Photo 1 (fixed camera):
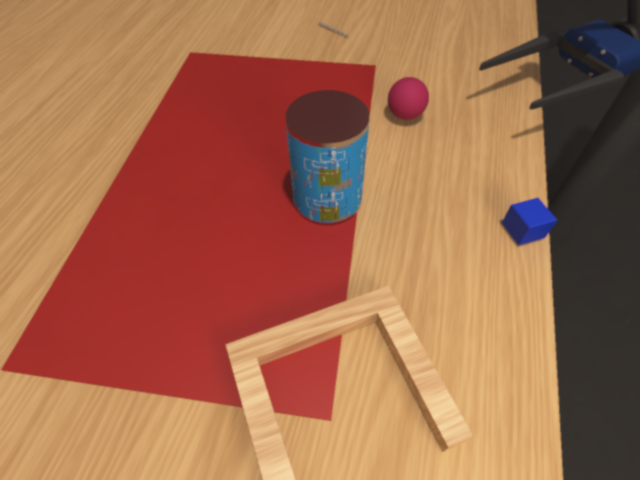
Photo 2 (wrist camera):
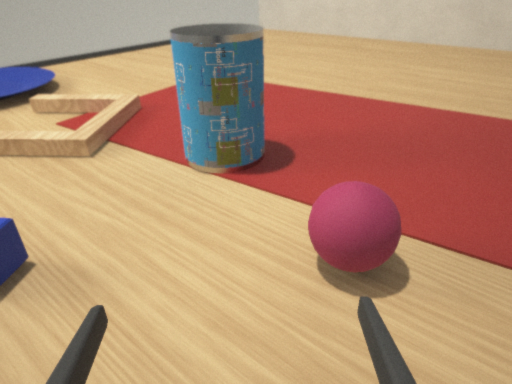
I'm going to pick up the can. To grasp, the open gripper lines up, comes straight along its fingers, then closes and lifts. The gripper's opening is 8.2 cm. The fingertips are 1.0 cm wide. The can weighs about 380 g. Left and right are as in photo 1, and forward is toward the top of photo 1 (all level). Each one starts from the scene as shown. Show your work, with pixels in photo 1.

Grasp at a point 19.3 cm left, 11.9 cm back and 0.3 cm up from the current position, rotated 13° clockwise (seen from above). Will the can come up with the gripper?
Open fingertips: (327, 130) and (350, 186)
Their height above the table: 5.7 cm
Way in: clear.
The fingers overlap it by 2.5 cm from their tips.
Width at the pads: 6.9 cm
Once gripped, the pads press on it about 20° from head-on.
Weight: about 380 g
Center of mass: (327, 161)
The pads can hold that.
Answer: Yes.

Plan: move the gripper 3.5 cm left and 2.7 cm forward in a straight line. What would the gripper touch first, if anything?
Path of the gripper's tip: (504, 85) to (469, 72)
Height above the table: 5.4 cm to 5.4 cm
Nothing is in the way.
Answer: Nothing

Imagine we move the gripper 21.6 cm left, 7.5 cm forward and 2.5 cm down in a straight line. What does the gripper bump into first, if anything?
Path of the gripper's tip: (504, 85) to (317, 70)
Height above the table: 5.4 cm to 2.9 cm
After 11.8 cm, a finger hits the ball at (422, 97).
Answer: The ball
